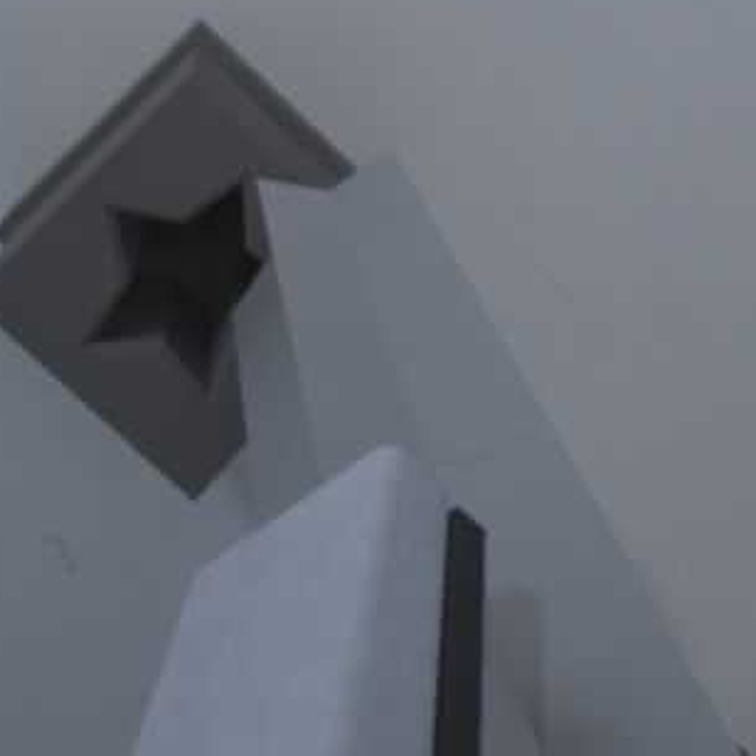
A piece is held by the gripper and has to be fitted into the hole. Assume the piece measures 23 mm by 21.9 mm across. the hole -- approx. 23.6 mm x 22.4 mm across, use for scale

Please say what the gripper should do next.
Tilt the piece's tail end 2° left and 8° towards the camera, pivoting on its leading end. Move the piece 15.8 mm left and 5.0 mm away from the camera. Then push it straight in.
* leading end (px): (338, 252)
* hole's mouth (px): (192, 285)
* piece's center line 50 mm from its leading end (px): (455, 588)
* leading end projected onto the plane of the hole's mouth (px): (326, 216)
